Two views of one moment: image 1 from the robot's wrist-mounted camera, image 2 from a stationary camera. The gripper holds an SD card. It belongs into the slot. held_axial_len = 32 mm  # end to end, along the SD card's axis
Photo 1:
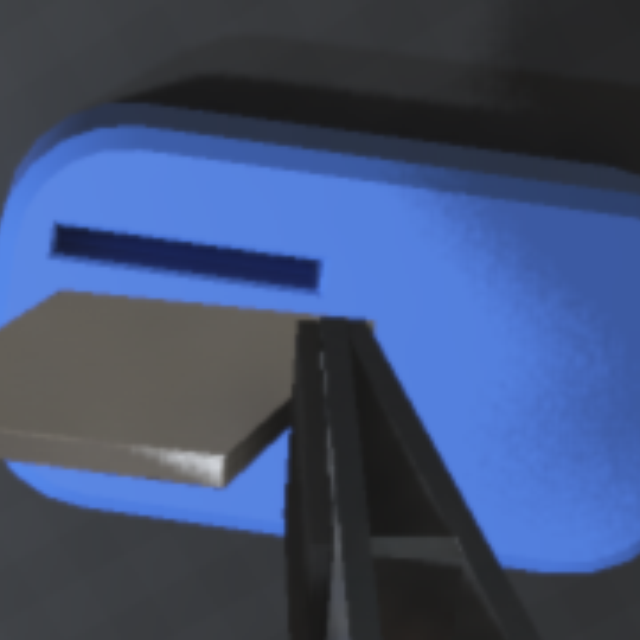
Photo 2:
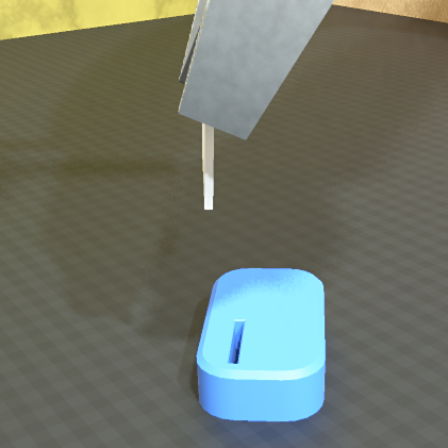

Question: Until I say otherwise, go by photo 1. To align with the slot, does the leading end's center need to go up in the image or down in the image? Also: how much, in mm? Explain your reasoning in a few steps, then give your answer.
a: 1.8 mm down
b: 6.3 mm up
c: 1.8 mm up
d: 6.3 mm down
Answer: Leading end at (213, 317), slot at (188, 258)
Gap along the axis ≈ 49.1 mm
Pushed straight in, it lands at (200, 189)
Its miss has a component of 68.7 px up in the image
Scale that way ≈ 10.85 px/mm
Offset = 68.7 / 10.85 = 6.3 mm
Answer: d
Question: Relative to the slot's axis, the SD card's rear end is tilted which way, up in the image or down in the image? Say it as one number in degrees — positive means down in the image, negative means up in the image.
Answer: 2
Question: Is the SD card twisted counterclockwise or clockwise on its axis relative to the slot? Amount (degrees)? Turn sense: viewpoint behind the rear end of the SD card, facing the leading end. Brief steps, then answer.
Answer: Across its leading end, its midline runs from (213, 331) to (214, 303)
Matched to the slot, that would run from (211, 331) to (216, 303)
So it's rolled about 8° counterclockwise
Answer: counterclockwise, 8 degrees
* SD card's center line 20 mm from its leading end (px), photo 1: (111, 395)
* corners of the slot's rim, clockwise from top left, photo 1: (57, 225), (324, 261), (318, 291), (53, 254)
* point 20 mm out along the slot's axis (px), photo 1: (191, 309)
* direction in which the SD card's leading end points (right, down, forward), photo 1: [0.43, -0.36, 0.82]
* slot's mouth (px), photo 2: (236, 340)
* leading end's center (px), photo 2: (207, 179)
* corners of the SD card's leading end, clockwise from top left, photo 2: (202, 150), (209, 150), (212, 210), (204, 210)
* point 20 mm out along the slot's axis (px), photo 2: (234, 278)
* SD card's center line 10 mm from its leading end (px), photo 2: (207, 149)
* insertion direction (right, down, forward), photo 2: [0.03, 0.88, 0.48]
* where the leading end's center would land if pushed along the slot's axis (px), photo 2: (214, 339)
